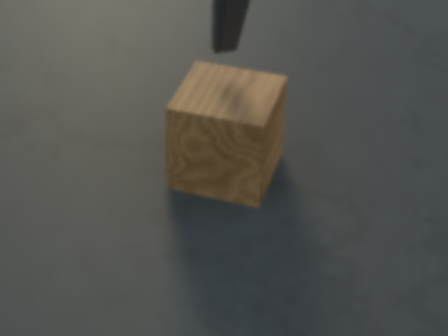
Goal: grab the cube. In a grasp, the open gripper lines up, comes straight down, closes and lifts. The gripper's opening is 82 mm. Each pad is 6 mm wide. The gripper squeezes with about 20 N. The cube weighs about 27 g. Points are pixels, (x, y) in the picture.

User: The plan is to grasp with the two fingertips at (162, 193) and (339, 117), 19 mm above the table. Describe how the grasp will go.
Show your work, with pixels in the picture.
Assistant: Way in: clear.
The fingers overlap it by 17 mm from their tips.
They meet a corner or a slope.
That's too steep for friction to hold.
Answer: It slips out as the fingers close.
